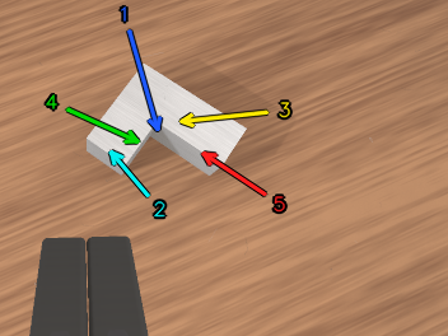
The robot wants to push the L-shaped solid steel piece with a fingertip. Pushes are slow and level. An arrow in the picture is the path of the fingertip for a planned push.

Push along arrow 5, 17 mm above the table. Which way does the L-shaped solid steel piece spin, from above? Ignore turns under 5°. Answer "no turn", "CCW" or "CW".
no turn
